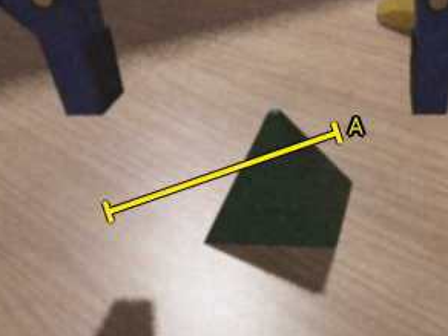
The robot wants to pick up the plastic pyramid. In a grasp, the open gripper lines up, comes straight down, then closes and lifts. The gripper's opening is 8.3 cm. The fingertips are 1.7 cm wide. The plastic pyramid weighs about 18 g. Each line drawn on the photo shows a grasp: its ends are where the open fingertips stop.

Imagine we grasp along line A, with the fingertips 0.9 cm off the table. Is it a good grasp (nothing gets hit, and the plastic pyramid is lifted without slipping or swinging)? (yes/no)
no
